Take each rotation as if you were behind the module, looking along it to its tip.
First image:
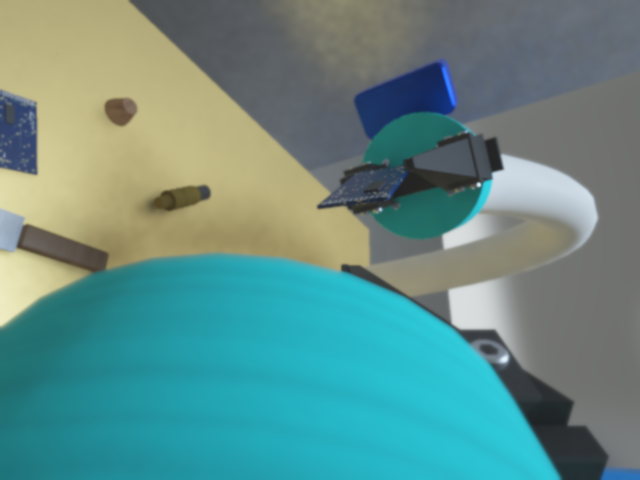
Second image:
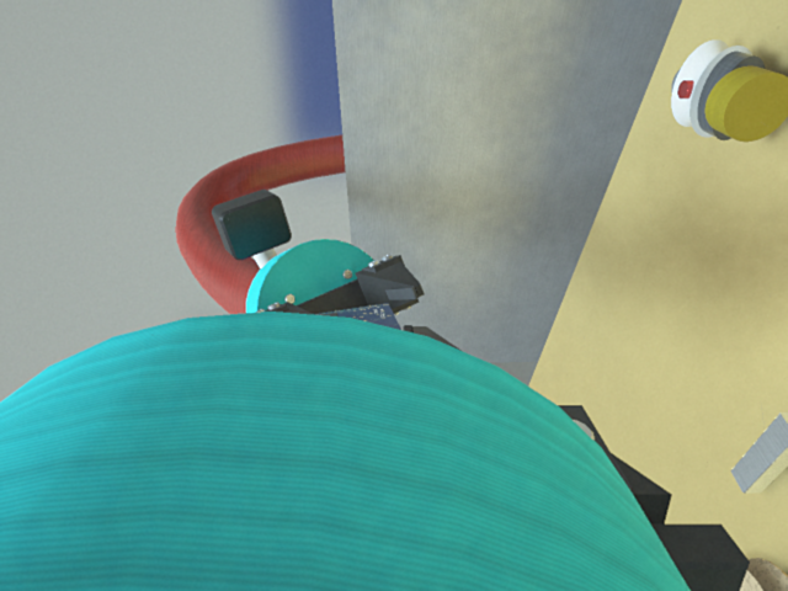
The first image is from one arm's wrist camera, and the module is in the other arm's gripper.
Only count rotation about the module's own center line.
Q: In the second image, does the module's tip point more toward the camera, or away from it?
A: away
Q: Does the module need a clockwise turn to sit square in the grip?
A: yes
